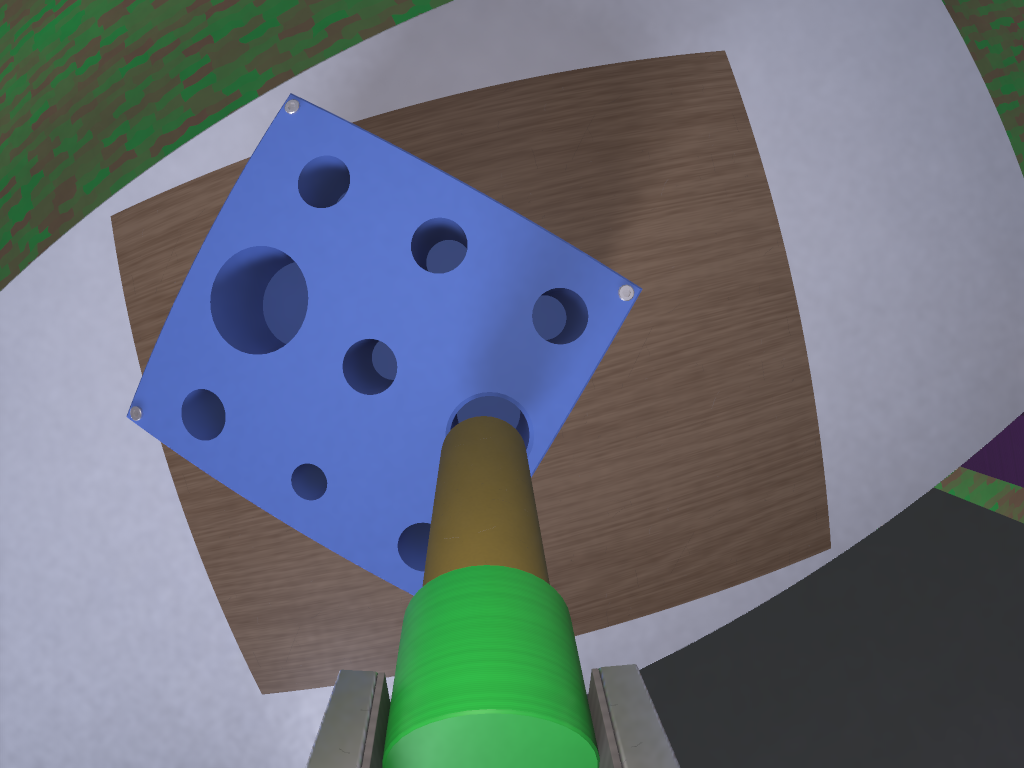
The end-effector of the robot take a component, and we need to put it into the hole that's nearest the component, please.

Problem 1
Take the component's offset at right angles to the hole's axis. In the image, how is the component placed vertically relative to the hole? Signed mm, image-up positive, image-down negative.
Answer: -3.1 mm
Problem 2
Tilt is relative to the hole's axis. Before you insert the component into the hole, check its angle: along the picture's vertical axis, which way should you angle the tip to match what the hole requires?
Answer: Down
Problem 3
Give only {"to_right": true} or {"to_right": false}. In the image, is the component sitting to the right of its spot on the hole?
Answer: {"to_right": false}
